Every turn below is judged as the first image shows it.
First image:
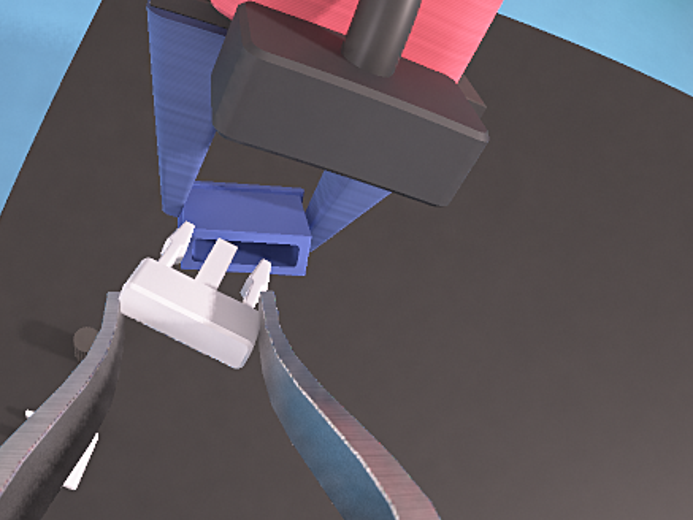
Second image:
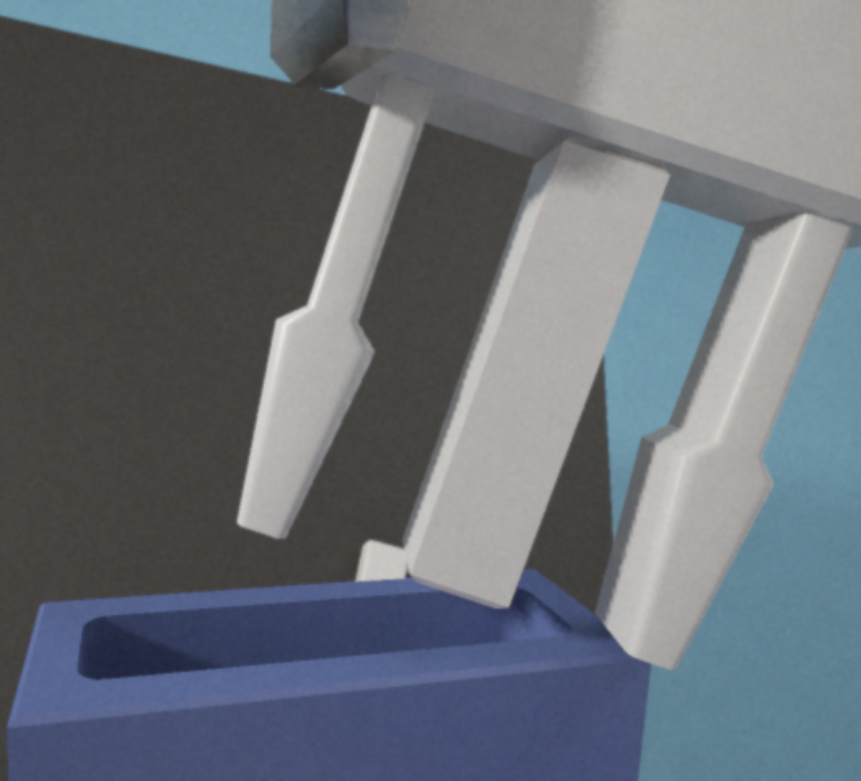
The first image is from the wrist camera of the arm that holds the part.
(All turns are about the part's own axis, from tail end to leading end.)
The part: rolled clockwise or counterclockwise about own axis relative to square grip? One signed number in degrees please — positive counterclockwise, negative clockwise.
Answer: -21

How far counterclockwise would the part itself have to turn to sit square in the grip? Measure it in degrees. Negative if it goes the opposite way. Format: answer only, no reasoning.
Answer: 21
